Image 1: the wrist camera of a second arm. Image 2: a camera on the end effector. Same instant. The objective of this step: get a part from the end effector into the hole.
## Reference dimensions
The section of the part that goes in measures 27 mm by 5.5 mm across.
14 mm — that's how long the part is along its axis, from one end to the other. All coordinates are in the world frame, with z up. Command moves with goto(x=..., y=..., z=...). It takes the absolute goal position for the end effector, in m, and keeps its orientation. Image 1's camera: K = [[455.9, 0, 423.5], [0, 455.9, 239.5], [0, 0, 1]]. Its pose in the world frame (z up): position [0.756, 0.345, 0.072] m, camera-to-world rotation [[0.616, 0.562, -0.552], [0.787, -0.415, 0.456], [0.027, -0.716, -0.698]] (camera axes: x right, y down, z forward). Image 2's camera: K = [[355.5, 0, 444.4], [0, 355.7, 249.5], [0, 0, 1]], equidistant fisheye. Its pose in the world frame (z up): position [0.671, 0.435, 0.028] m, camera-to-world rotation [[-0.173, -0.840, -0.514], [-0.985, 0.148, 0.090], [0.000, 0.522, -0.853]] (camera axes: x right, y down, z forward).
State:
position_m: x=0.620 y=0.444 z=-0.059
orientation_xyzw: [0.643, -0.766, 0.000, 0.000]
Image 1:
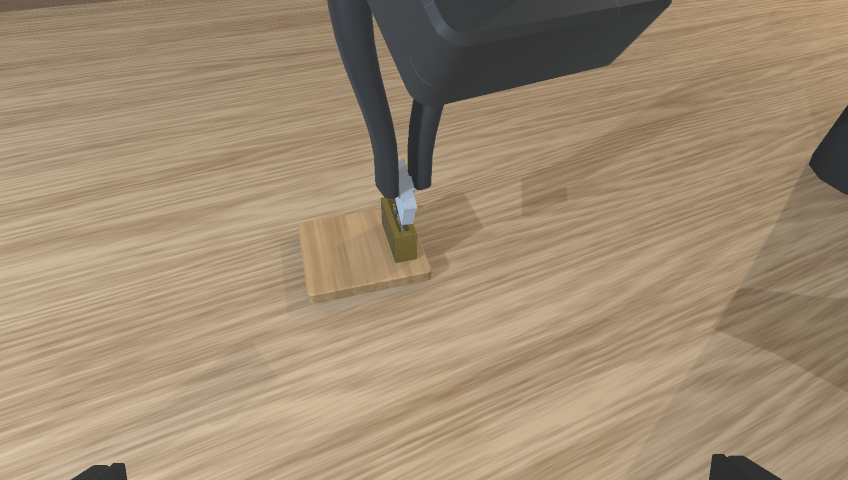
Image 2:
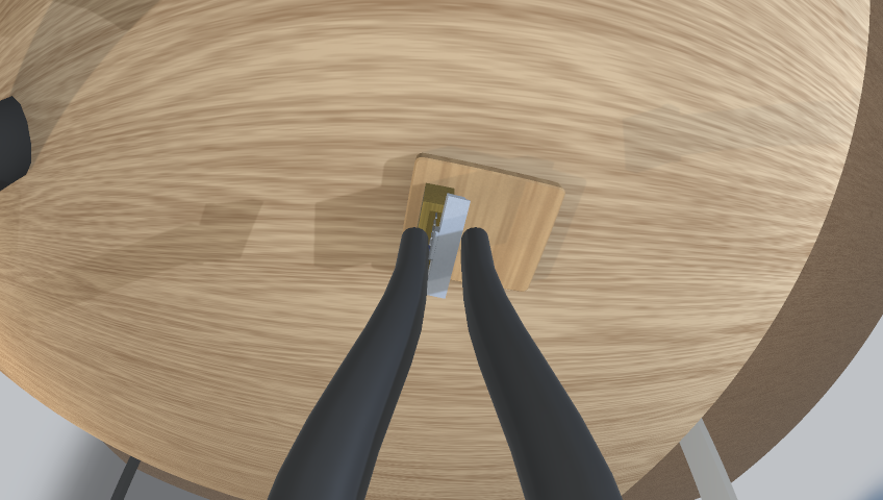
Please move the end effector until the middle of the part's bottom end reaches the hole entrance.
goto(x=0.606, y=0.452, z=-0.082)
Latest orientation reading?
[0.643, -0.766, 0.000, 0.000]
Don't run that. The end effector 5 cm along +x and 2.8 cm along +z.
goto(x=0.670, y=0.444, z=-0.031)
